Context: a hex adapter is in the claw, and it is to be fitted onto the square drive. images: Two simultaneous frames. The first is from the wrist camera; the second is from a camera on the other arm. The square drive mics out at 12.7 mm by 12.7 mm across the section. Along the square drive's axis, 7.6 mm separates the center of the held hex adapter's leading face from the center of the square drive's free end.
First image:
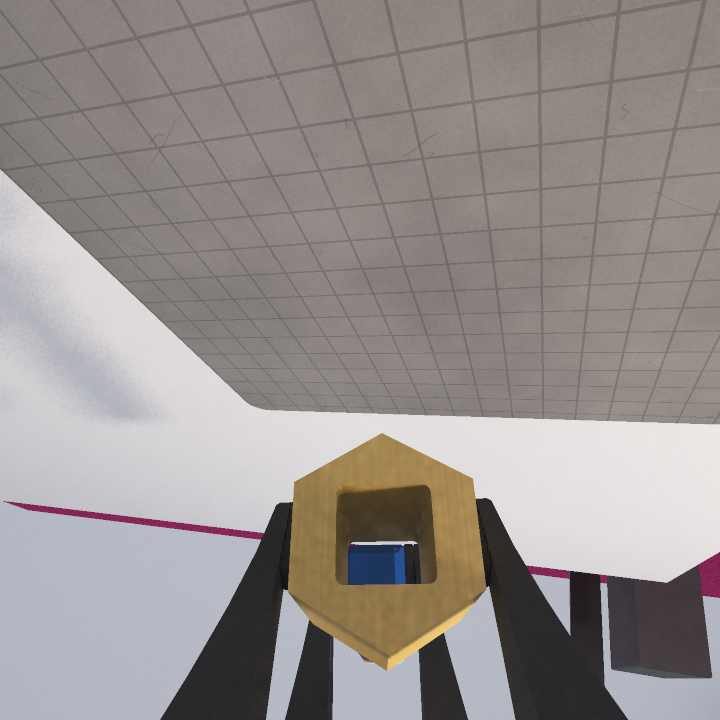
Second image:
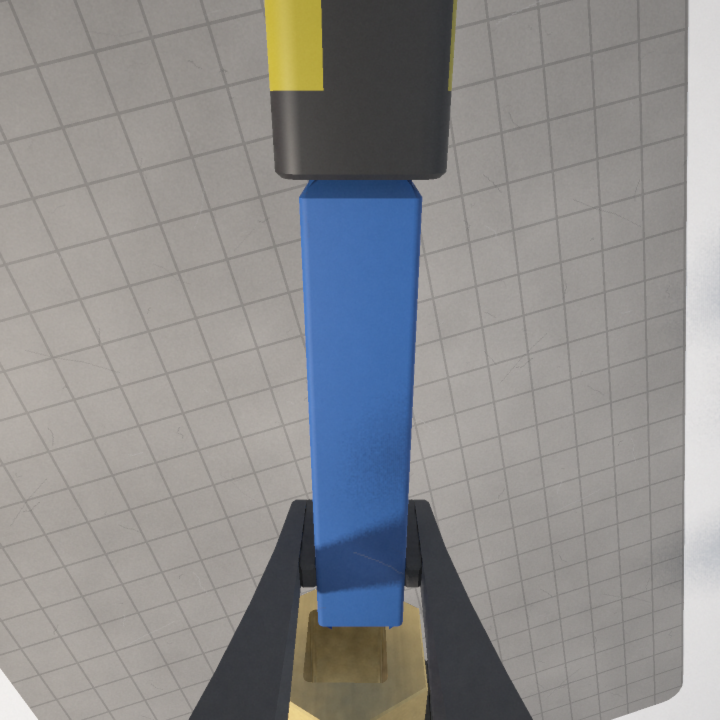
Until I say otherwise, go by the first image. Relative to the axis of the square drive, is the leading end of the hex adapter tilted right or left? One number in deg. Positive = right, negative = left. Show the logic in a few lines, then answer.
Leading end at (384, 578)
30 mm back along its center line: (384, 533)
If it were straight, that would be at (381, 538)
The difference has a component of 3.4 px right
At about 7.47 px/mm, that's 3.4 / 7.47 = 0.5 mm
Its tail end leans asin(0.5 / 30) = 1° that way, so its leading end points left
Answer: -1

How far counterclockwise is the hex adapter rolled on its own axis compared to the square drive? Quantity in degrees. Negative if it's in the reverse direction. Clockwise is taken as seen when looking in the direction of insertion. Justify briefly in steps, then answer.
Across its leading end, its midline runs from (314, 579) to (454, 577)
Matched to the square drive, that would run from (314, 579) to (454, 577)
So it's rolled about 0°
Answer: 0

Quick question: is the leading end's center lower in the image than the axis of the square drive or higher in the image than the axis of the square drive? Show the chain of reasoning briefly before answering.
Leading end at (384, 578), square drive at (372, 576)
Gap along the axis ≈ 7.6 mm
Pushed straight on, it lands at (384, 585)
Its miss has a component of 9.8 px toward the bottom of the picture
Scale that way ≈ 5.52 px/mm
Offset = 9.8 / 5.52 = 1.8 mm
Answer: Lower

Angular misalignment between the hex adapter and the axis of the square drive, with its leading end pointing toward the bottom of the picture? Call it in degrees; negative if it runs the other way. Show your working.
Leading end at (384, 578)
30 mm back along its center line: (384, 533)
If it were straight, that would be at (381, 538)
The difference has a component of 5.0 px toward the top of the picture
At about 7.61 px/mm, that's 5.0 / 7.61 = 0.7 mm
Its tail end leans asin(0.7 / 30) = 1° that way, so its leading end points toward the bottom of the picture
Answer: 1
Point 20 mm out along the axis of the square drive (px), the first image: (368, 553)
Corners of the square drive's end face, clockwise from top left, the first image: (345, 548), (398, 547), (401, 605), (345, 606)
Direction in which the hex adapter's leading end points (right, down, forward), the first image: [0.03, 0.54, 0.84]
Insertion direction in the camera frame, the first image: [0.05, 0.52, 0.85]
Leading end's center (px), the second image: (346, 643)
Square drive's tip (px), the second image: (360, 601)
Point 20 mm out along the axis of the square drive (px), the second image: (360, 683)
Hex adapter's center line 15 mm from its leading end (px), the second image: (345, 701)
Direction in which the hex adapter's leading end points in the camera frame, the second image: [0.02, -0.90, -0.44]
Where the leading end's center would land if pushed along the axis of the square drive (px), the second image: (345, 610)

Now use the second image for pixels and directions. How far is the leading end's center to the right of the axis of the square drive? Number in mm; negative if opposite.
-2.3

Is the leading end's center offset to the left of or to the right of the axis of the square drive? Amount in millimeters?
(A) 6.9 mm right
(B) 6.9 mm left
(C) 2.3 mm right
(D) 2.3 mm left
D

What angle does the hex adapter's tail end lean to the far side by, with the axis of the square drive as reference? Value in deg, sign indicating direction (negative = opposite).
1
